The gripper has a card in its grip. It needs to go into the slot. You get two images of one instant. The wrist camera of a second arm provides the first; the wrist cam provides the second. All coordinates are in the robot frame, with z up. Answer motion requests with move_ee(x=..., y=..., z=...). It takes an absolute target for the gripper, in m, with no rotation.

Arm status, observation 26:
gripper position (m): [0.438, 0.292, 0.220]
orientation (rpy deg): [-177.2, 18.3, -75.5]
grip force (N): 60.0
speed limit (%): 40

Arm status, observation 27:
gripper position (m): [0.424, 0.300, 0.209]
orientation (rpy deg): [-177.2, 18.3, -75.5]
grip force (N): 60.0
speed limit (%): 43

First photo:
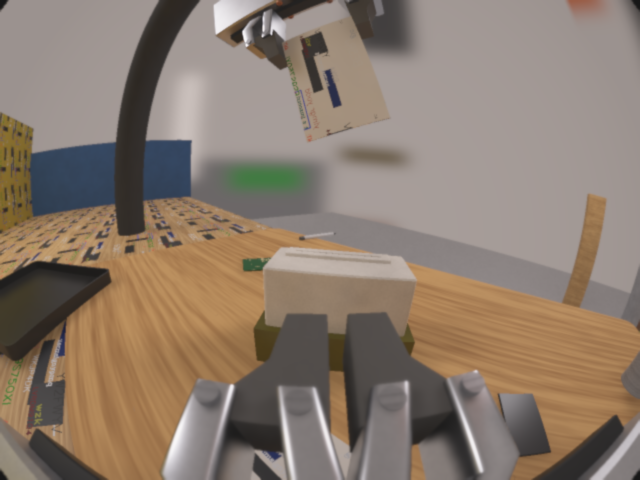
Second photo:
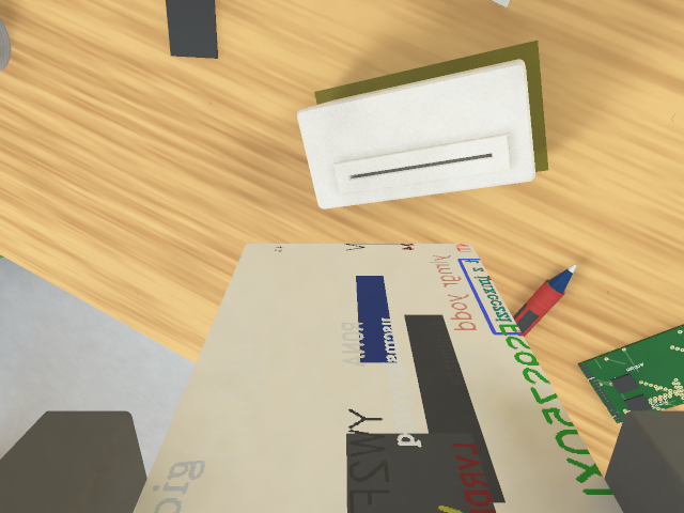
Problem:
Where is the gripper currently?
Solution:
[0.424, 0.300, 0.209]
